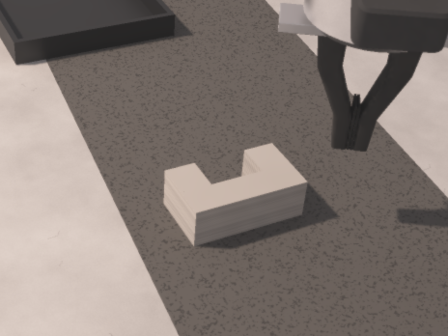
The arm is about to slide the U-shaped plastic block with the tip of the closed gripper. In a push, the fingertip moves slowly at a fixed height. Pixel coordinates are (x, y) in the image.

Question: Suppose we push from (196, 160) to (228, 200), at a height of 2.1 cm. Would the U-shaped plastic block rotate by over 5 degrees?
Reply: Yes.
